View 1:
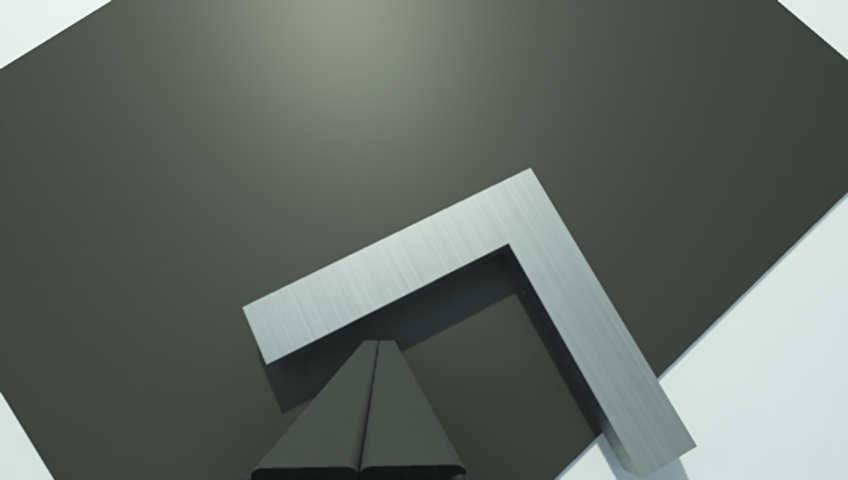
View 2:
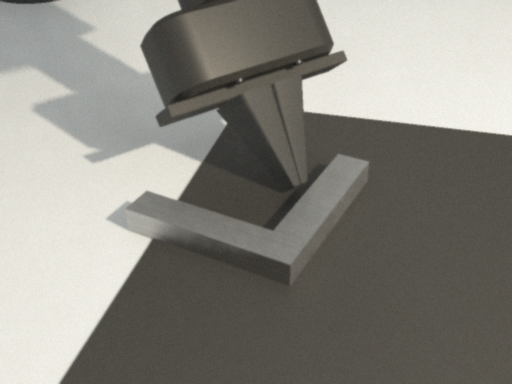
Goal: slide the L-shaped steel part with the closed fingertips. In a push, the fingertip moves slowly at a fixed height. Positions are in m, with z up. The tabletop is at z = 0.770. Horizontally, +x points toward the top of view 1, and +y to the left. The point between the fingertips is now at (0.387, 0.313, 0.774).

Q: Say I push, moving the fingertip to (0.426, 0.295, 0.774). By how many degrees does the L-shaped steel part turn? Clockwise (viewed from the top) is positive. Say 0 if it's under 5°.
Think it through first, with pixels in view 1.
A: The push goes from (380, 355) to (445, 218).
In view 1, it goes mostly up.
The center of mass is at (484, 297).
The push's line passes left of the center of mass.
Pushing up, left of the center of mass, turns it clockwise.
Answer: 28
